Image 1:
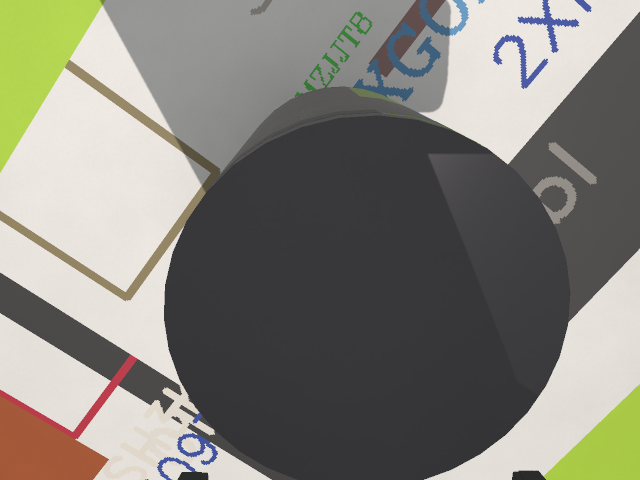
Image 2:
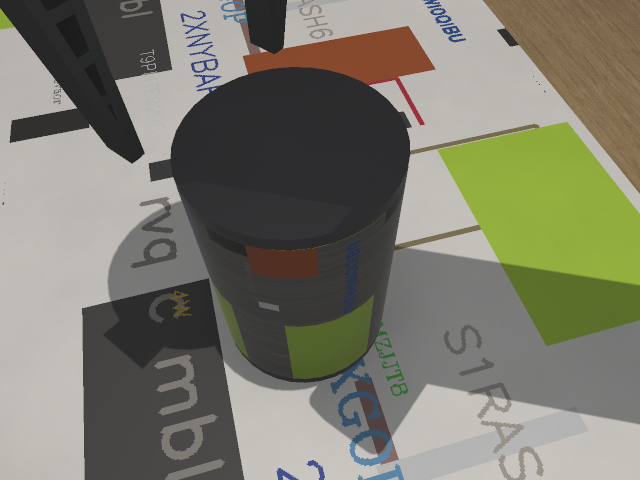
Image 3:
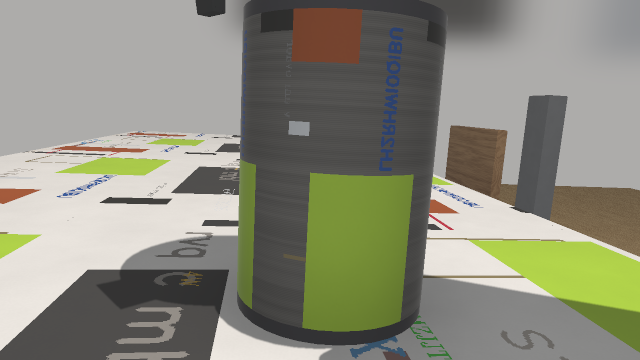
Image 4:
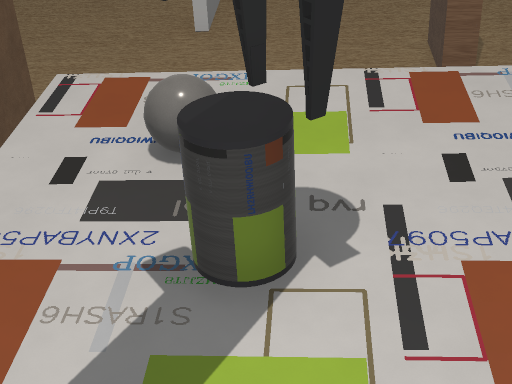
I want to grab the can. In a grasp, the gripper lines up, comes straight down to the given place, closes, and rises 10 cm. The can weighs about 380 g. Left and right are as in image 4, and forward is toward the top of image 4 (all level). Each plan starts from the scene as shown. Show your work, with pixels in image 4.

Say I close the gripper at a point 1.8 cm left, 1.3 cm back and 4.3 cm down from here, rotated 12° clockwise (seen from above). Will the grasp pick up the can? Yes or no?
Open fingertips: [245, 147] and [277, 187]
Their height above the table: 6.7 cm
Way in: a finger hits the can at [267, 129].
Answer: No

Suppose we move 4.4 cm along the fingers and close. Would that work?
Open fingertips: [262, 141] and [313, 175]
Their height above the table: 6.6 cm
Way in: clear.
The fingers overlap it by 4.4 cm from their tips.
They meet a corner or a slope.
That's too steep for friction to hold.
Answer: No.

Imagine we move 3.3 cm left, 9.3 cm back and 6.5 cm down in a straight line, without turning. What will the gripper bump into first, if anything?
Path of the gripper's tip: [285, 99] to [239, 267]
Height above the table: 11.0 cm to 4.4 cm
After 1.0 cm, a finger hits the can at [247, 91].
Answer: The can
